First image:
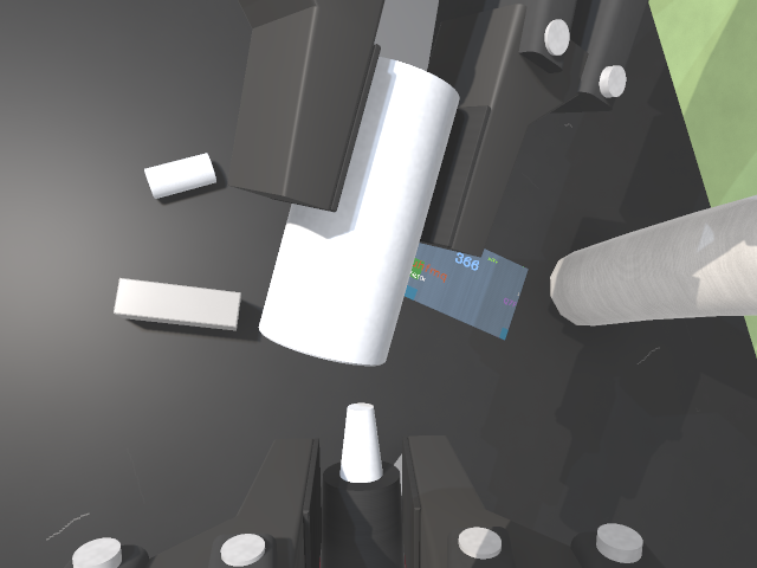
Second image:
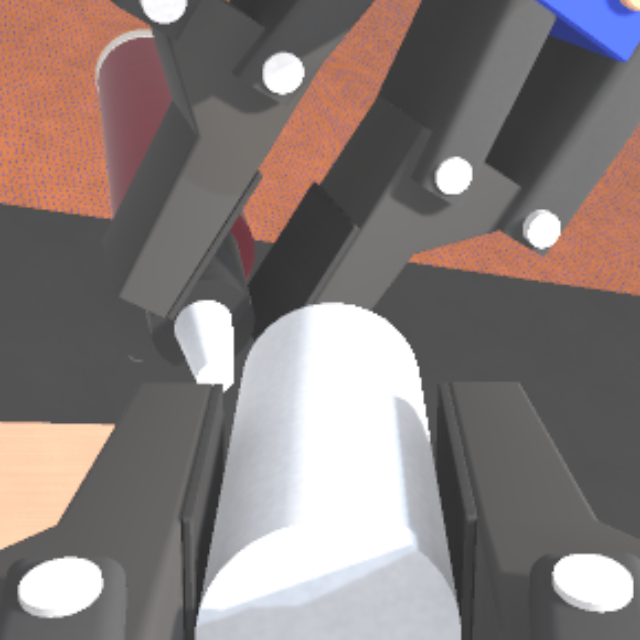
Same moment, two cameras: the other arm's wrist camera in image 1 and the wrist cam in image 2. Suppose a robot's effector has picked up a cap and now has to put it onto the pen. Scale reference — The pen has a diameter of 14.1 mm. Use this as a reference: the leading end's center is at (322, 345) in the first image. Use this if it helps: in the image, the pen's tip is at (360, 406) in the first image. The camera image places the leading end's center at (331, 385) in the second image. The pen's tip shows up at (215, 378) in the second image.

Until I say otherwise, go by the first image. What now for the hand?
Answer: Swing the cap's rear end 16 deg to the left, pivoting on its leading end. Move the cap 5.6 mm to the right and 10.5 mm further from the camera. Then push it straight on.
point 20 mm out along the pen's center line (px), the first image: (358, 283)
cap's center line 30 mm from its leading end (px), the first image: (379, 138)
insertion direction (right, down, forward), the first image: [0.01, 1.00, 0.08]
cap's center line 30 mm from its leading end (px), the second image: (329, 568)
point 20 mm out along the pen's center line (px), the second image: (244, 497)
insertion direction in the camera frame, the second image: [-0.27, -0.35, 0.90]
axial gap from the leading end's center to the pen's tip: 12.3 mm
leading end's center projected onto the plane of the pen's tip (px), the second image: (306, 322)
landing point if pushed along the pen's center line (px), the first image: (324, 429)
